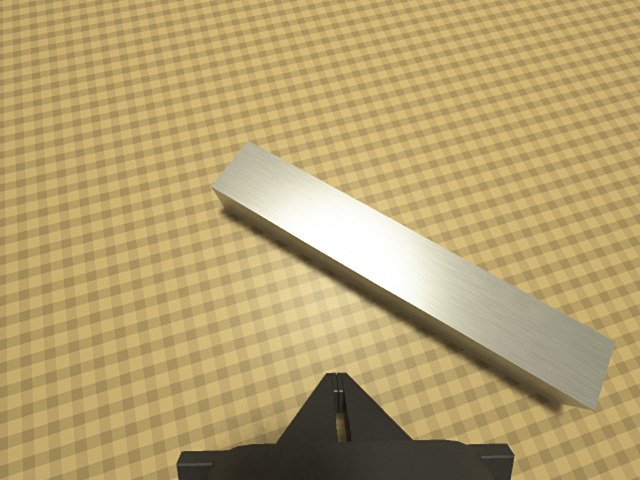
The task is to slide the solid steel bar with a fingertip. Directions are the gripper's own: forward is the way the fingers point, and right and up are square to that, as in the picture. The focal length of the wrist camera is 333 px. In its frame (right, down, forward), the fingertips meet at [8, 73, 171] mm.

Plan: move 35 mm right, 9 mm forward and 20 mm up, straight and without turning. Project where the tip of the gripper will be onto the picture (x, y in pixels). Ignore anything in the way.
[400, 336]

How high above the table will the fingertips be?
16 mm

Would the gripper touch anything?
No
